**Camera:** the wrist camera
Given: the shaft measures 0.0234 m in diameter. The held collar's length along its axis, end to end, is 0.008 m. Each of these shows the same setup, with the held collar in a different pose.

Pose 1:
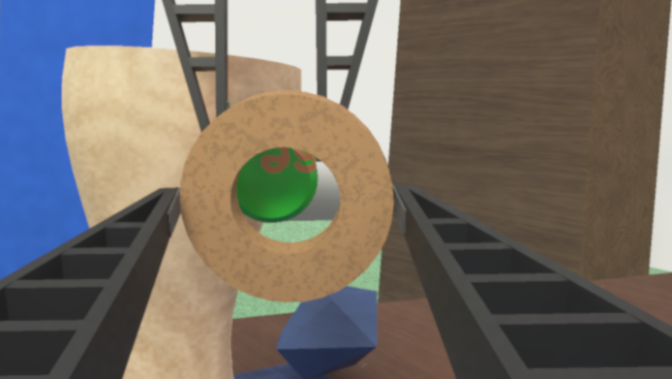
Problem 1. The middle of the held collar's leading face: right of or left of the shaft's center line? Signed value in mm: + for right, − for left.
4

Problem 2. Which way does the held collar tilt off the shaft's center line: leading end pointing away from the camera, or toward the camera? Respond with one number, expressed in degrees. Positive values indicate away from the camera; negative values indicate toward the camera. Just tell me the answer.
1
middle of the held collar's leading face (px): (288, 192)
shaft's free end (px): (271, 180)
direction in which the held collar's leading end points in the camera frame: [0.09, -0.18, 0.98]

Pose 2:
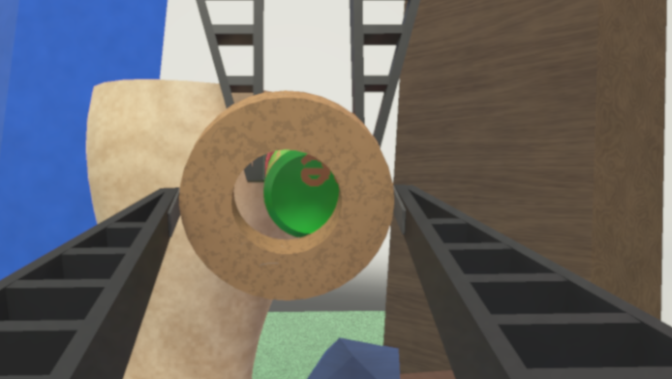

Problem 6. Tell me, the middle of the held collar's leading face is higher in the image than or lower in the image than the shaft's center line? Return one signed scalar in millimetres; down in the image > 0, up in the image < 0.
-2

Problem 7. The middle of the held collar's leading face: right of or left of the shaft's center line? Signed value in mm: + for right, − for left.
-6

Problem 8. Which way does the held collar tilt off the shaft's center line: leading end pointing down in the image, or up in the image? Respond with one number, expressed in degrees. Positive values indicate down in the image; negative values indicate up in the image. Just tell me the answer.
-10
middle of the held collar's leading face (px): (286, 190)
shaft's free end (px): (311, 194)
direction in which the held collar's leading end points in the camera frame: [-0.01, -0.26, 0.96]

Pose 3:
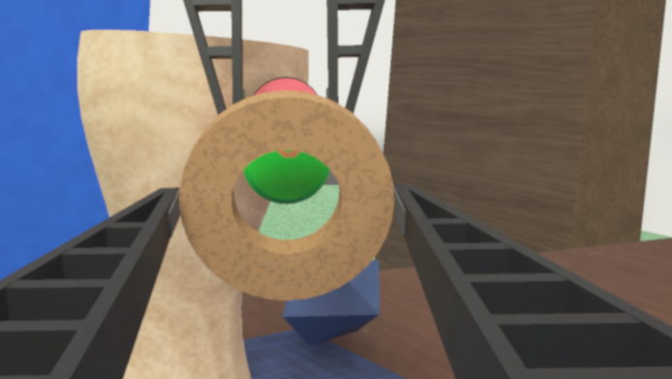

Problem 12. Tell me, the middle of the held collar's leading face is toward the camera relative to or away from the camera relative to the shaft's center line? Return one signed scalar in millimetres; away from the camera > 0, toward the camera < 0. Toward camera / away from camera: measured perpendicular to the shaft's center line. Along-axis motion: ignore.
0

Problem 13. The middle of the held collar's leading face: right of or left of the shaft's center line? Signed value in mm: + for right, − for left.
0

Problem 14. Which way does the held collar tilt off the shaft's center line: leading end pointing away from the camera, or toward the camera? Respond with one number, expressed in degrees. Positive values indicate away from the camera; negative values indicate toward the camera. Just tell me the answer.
0
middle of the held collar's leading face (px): (286, 190)
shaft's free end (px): (286, 164)
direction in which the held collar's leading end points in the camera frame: [-0.01, -0.26, 0.96]

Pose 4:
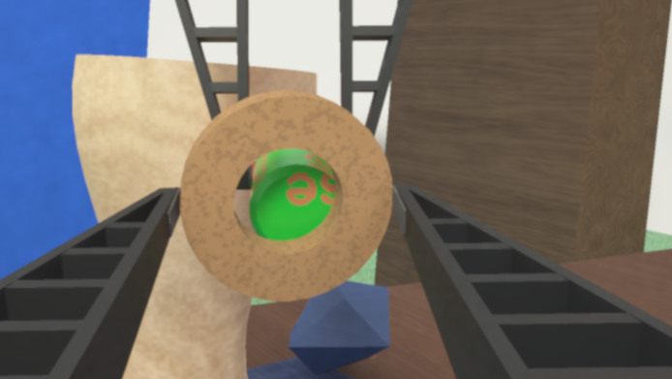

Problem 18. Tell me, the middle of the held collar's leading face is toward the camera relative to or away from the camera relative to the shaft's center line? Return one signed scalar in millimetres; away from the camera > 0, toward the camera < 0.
-7

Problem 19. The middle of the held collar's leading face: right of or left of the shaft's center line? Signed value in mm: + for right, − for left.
-3

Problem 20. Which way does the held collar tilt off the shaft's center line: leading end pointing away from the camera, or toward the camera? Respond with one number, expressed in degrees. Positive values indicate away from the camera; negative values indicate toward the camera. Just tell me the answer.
2
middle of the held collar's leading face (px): (283, 191)
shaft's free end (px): (297, 213)
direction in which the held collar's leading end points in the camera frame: [-0.15, -0.23, 0.96]
